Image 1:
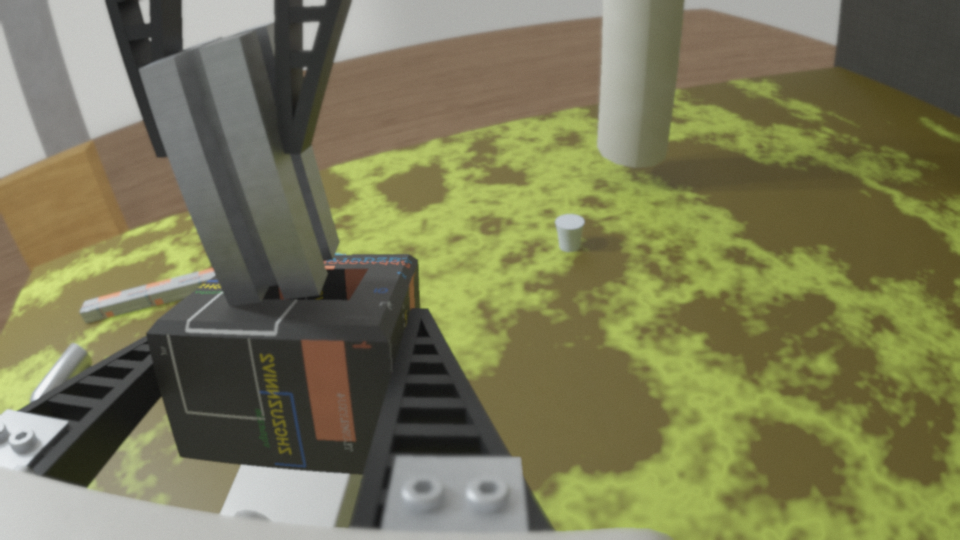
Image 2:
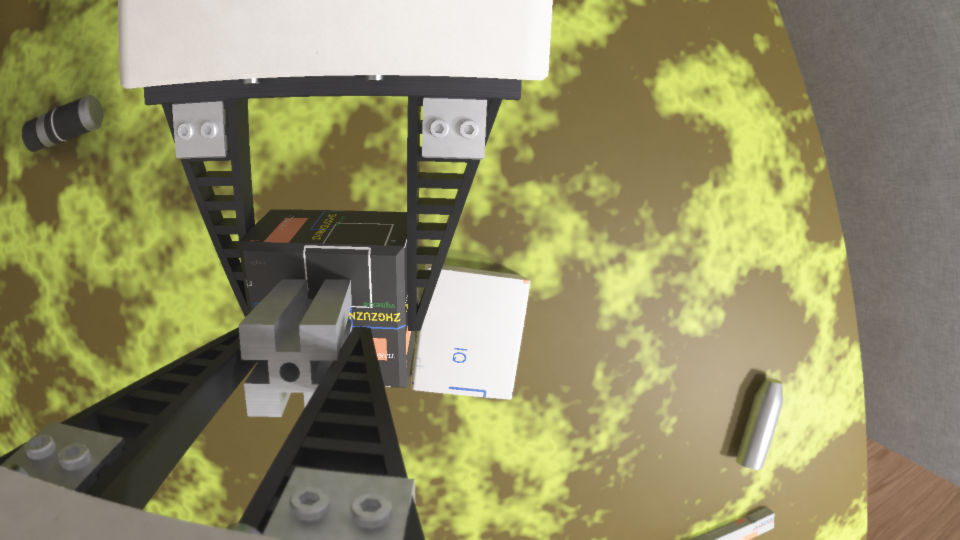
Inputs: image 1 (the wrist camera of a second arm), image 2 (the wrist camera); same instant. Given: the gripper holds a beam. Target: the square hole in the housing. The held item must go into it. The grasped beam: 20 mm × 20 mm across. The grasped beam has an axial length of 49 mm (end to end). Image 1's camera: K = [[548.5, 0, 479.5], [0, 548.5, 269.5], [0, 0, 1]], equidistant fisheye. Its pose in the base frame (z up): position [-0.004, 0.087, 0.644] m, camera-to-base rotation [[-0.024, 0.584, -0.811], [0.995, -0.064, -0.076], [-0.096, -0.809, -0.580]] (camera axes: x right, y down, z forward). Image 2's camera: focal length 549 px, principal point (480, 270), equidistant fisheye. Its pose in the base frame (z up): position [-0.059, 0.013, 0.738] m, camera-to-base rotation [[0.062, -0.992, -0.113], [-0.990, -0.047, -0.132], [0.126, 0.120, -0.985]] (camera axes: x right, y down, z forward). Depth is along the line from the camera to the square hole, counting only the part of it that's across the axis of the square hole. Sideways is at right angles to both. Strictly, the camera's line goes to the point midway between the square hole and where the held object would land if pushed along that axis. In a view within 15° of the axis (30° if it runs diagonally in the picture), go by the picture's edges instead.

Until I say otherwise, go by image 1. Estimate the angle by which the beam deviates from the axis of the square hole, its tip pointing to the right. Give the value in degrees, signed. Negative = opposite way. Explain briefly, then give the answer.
Tip at (286, 272)
30 mm back along its center line: (239, 138)
If it were straight, that would be at (274, 127)
The difference has a component of 33.5 px to the left
At about 5.1 px/mm, that's 33.5 / 5.1 = 6.6 mm
Its tail end leans asin(6.6 / 30) = 13° that way, so its tip points to the right
=> 13
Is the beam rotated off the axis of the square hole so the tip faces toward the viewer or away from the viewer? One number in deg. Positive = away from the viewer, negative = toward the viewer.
11
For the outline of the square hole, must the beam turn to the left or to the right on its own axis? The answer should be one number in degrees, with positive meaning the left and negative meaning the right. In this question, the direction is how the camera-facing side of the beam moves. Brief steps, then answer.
Across its tip, its midline runs from (245, 278) to (330, 266)
Matched to the square hole, that would run from (245, 278) to (330, 266)
So it's rolled about 0°
=> 0
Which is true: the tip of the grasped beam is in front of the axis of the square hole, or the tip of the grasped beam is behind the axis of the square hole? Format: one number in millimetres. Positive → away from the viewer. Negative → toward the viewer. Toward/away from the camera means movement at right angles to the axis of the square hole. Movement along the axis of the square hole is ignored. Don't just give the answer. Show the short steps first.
Image 1: tip at (286, 272), square hole at (314, 282)
Image 2: tip at (317, 313), square hole at (308, 321)
Let g be the gap along the axis, d the offset away from image 1's camera, and s the offset to the right in image 1
s ≈ -5.8 mm
In image 1 it looks 2.7 mm out along the axis: 0.95 g + 0.32 d + 0.01 s = 2.7
In image 2 it looks 1.2 mm across the axis (right is positive): 0.75 d - 0.66 s = 1.2
Solving: g = 4.1 mm, d = -3.5 mm
=> -3.5
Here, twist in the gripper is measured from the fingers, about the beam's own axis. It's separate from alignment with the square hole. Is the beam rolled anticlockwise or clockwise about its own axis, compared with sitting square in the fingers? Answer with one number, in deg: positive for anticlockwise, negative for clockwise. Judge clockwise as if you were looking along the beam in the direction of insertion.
1
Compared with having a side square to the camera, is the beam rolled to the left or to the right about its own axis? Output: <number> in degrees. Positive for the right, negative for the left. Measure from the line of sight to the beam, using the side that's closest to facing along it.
-27
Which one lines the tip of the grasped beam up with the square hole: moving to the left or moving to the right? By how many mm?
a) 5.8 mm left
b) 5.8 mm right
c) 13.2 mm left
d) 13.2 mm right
b
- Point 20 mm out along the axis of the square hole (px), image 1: (306, 192)
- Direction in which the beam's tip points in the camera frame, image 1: [0.14, 0.83, 0.54]
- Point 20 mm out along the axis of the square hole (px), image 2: (290, 358)
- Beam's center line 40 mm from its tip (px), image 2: (296, 358)
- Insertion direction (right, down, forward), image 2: [-0.02, -0.41, 0.91]
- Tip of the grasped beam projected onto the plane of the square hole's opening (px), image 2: (320, 307)
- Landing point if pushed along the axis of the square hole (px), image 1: (288, 291)
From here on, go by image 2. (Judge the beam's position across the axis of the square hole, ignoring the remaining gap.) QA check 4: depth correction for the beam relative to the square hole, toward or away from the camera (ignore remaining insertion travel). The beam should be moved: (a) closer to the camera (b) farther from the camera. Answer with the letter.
b
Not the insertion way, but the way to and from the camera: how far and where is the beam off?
6.7 mm too close to the camera
